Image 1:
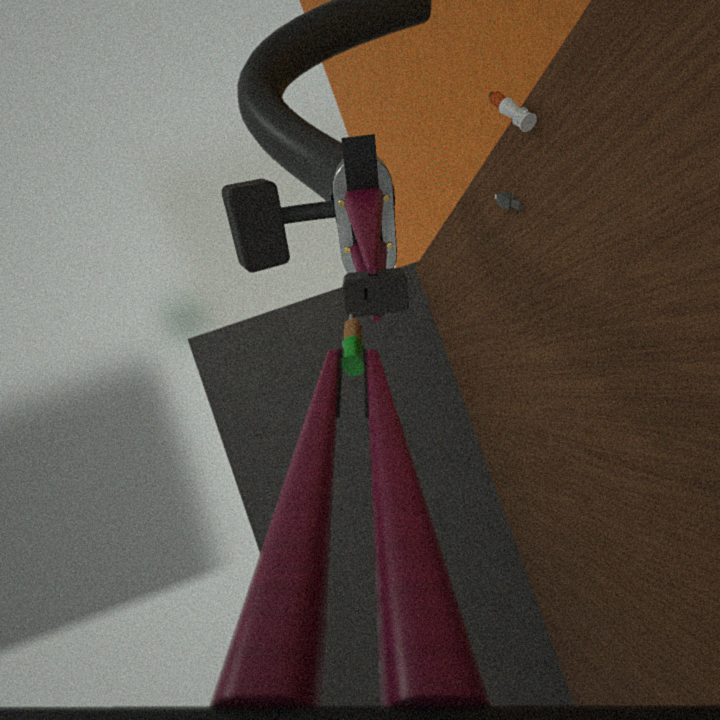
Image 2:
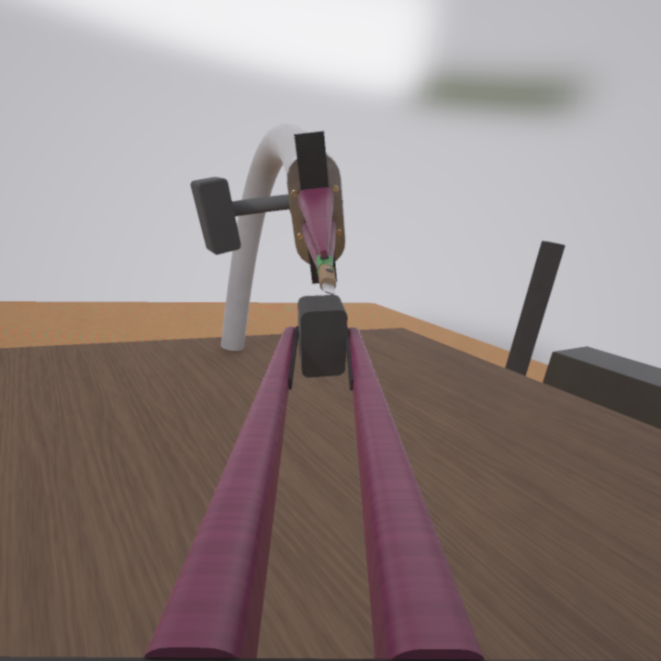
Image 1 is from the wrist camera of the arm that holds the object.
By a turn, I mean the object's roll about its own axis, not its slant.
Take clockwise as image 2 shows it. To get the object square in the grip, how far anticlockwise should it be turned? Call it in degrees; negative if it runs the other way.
25

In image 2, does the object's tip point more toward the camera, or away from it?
toward

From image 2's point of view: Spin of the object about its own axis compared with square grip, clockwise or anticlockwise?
clockwise

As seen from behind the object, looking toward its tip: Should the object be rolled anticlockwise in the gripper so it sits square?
no

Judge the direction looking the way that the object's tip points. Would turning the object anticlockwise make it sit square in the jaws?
no
